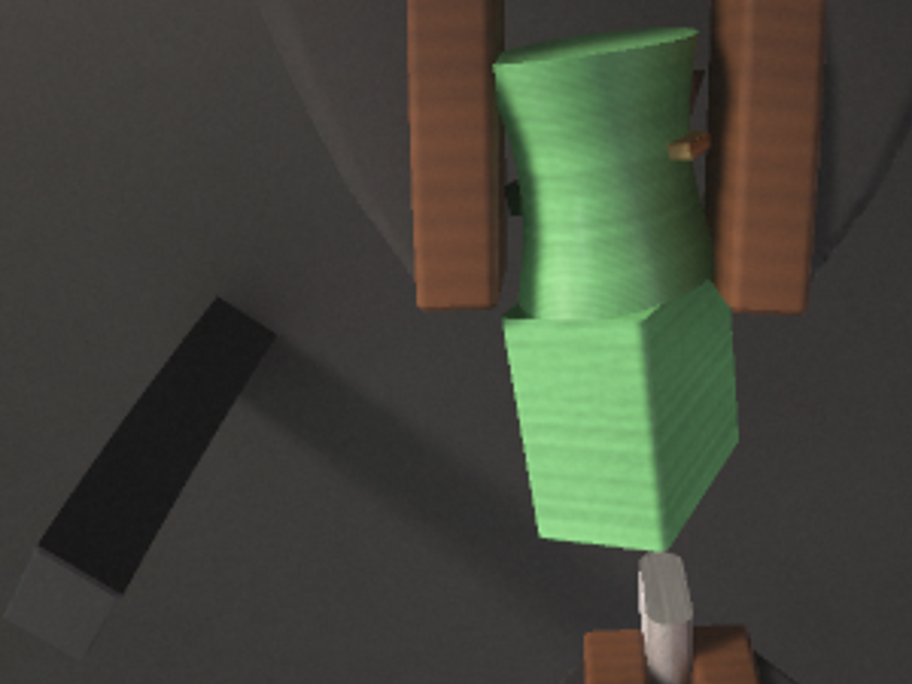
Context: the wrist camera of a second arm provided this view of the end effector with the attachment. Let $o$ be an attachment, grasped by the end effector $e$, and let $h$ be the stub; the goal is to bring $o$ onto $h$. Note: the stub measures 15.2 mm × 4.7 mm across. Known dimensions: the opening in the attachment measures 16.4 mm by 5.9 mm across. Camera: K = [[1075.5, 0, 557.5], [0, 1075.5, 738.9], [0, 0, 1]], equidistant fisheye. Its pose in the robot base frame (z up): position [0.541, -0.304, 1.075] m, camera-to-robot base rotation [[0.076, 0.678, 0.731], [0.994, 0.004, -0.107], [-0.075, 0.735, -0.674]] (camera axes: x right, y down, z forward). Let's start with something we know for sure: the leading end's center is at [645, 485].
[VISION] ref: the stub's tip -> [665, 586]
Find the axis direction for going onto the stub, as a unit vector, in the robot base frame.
[0.99, 0.00, 0.15]

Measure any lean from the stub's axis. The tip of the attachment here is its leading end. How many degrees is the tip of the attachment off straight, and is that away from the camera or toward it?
3.4°, away from the camera

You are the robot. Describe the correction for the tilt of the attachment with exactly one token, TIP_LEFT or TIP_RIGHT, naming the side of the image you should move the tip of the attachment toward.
TIP_LEFT

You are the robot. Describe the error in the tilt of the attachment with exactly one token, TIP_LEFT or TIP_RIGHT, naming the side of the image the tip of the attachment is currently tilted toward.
TIP_RIGHT

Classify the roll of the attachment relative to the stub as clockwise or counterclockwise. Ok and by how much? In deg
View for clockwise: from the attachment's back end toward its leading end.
25.1° clockwise

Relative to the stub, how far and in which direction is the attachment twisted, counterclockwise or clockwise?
It's twisted 25.1° clockwise.

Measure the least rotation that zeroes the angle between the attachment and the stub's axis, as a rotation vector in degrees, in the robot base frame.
[1, -3, -4]

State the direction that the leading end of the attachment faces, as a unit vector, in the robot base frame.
[0.99, 0.07, 0.09]

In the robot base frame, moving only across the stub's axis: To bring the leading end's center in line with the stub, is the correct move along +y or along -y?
+y

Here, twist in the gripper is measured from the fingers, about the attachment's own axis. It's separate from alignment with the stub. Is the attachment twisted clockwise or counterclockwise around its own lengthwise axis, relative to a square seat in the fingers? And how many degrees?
24.7° clockwise

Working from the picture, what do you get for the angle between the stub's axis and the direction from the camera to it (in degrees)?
59.6

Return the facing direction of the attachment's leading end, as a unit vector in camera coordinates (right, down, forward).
[0.14, 0.74, 0.66]

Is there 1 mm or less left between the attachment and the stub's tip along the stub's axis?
No

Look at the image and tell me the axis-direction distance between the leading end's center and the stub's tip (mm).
12.3

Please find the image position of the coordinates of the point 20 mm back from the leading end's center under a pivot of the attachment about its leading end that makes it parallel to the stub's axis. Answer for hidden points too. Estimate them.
[638, 288]

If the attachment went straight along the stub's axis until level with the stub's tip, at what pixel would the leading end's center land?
[647, 592]

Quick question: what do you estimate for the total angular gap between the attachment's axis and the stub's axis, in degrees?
5.2
